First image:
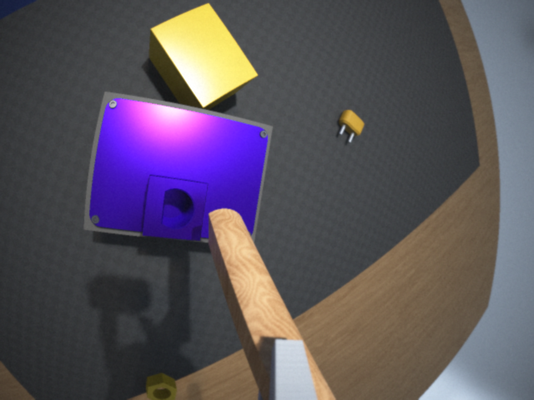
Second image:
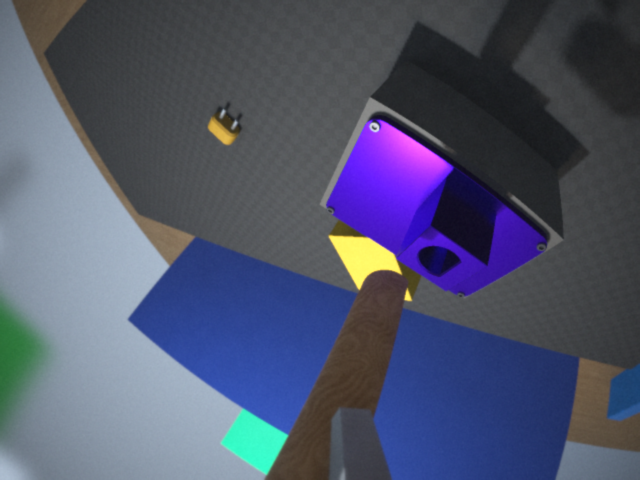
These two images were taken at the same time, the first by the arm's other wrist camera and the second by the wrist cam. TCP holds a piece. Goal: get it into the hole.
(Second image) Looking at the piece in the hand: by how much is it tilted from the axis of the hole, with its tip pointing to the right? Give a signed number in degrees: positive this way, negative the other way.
-6
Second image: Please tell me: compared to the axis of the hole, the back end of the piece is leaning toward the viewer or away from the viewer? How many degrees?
25° toward
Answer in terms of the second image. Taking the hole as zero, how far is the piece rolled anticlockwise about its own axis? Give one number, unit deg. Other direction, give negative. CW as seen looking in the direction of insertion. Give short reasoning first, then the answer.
Across its tip, its midline runs from [370, 283] to [403, 297]
Matched to the hole, that would run from [372, 280] to [401, 300]
So it's rolled about 13° anticlockwise
Answer: 13
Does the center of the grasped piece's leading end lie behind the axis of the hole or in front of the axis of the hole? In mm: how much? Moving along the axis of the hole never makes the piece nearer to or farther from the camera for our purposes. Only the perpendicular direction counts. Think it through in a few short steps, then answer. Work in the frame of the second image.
Tip at [387, 290], hole at [439, 262]
Gap along the axis ≈ 32.0 mm
Pushed straight in, it lands at [409, 239]
Its miss has a component of 10.6 px toward the viewer
Scale that way ≈ 1.23 px/mm
Offset = 10.6 / 1.23 = 8.6 mm
Answer: 8.6 mm in front
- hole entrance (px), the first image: [175, 209]
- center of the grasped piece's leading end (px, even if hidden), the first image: [220, 226]
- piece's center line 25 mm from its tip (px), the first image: [233, 261]
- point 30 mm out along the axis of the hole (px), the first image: [180, 218]
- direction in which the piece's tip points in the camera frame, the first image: [-0.35, -0.53, 0.77]
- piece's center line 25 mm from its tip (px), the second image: [375, 326]
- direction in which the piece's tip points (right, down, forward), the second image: [0.35, -0.41, 0.84]
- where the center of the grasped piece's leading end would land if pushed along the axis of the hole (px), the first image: [207, 215]
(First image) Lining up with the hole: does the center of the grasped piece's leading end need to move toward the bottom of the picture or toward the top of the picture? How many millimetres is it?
5.4 mm up
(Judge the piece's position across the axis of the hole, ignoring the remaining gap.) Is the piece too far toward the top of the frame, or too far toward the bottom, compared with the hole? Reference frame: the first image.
Too far toward the bottom
